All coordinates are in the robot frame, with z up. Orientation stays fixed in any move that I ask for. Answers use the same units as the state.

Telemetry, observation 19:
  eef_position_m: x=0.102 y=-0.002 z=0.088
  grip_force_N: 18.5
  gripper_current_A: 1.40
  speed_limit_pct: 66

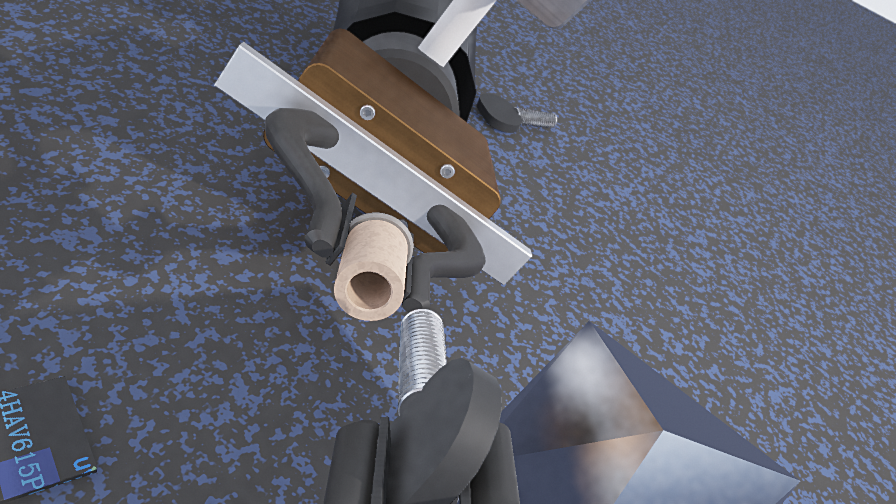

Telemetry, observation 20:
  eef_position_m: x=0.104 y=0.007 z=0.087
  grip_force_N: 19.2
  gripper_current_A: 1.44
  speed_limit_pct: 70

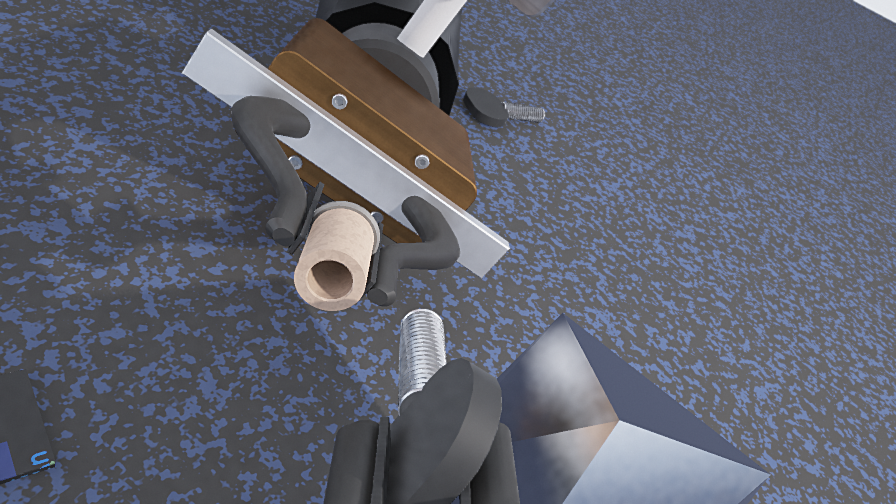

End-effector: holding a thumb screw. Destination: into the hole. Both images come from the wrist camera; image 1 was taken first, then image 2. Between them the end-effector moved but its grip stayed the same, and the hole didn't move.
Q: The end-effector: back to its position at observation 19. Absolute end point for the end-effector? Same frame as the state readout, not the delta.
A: x=0.102 y=-0.002 z=0.088
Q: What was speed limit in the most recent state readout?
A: 70%
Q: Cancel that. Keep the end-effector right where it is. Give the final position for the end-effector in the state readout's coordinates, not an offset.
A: x=0.104 y=0.007 z=0.087
